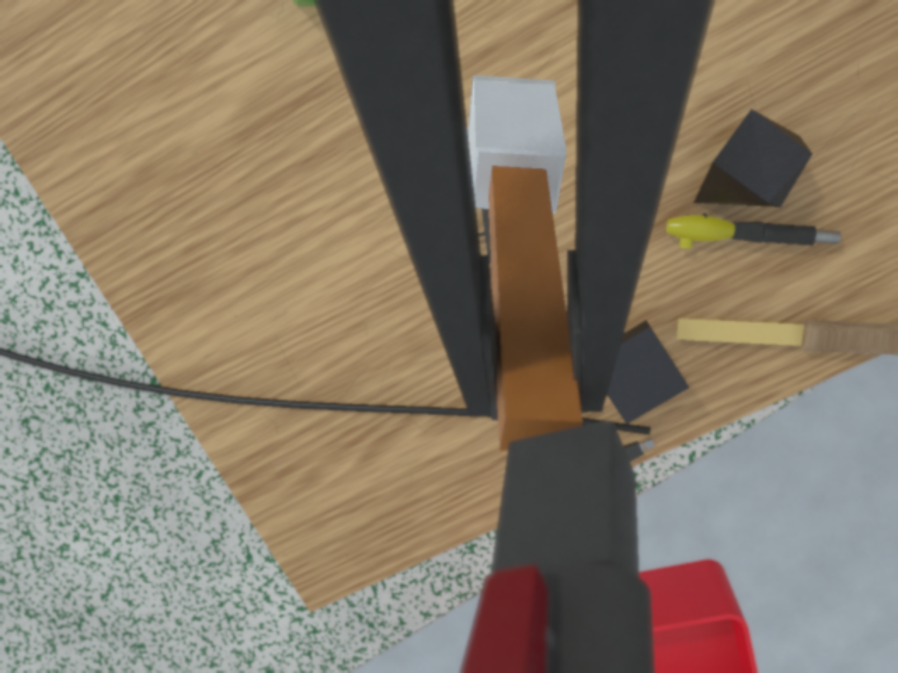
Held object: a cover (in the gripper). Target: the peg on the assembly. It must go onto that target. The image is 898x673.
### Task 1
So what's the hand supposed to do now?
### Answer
Tilt the cover's back end 7° right and 8° away from the camera, pivoting on its leading end. Turn it 28° clockwise, as seen from its back end. Shift the cover 3.9 mm left and 1.0 mm towards the camera. Then slide it straight on.
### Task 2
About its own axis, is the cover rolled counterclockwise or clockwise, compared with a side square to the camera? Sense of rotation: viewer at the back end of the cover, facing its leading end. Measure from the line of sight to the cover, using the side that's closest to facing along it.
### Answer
Counterclockwise
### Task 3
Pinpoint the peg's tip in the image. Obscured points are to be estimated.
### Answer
[540, 436]
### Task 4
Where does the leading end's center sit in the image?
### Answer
[572, 459]
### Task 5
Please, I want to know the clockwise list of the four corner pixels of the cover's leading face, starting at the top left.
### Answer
[506, 440], [612, 417], [637, 477], [535, 497]
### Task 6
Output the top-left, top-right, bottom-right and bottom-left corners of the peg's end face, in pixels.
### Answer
[505, 417], [582, 421], [573, 454], [499, 450]
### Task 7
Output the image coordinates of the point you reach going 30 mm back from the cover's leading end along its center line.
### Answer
[562, 658]
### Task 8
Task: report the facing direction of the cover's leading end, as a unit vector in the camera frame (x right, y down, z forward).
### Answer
[0.15, -0.58, 0.80]
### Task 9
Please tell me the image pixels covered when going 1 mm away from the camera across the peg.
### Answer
4.8
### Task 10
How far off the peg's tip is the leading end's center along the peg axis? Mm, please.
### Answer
3.5 mm
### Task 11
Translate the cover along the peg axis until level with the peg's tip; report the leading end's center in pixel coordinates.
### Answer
[569, 438]
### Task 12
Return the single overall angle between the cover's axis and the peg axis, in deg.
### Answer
11°
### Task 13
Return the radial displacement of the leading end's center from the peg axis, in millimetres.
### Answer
4.1 mm
